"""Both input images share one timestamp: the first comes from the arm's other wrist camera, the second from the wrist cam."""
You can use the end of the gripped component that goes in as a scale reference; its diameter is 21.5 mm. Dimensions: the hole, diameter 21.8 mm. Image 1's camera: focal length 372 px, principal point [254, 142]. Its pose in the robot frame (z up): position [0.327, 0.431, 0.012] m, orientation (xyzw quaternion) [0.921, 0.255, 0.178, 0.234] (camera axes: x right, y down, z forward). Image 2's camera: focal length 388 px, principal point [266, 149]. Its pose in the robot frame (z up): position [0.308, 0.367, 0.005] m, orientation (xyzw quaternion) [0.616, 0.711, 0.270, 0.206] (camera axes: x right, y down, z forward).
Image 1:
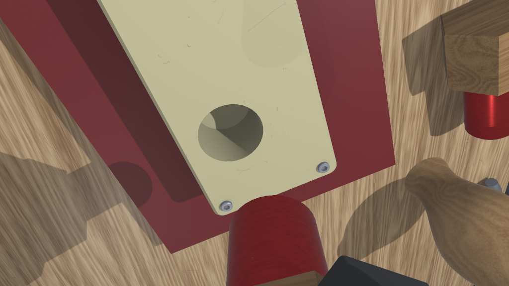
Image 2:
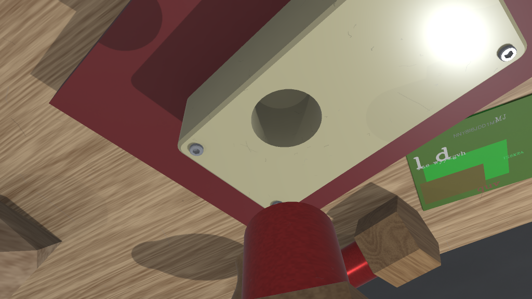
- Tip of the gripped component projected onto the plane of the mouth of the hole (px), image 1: [243, 144]
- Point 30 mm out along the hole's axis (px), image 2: [296, 190]
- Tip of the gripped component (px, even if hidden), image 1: [272, 225]
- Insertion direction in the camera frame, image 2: [-0.04, -0.64, 0.77]
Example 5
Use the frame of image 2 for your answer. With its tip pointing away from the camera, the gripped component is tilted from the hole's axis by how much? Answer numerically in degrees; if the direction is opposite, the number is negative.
11
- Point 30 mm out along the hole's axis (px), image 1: [248, 191]
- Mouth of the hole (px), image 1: [231, 134]
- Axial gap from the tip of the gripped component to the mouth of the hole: 39 mm
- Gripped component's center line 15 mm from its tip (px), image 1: [276, 271]
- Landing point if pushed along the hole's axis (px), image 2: [278, 135]
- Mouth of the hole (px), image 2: [286, 119]
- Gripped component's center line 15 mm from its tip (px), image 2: [294, 281]
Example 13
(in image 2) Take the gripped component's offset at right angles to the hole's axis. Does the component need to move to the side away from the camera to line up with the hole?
No
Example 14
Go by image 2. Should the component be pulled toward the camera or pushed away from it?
pulled
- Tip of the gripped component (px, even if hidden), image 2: [289, 233]
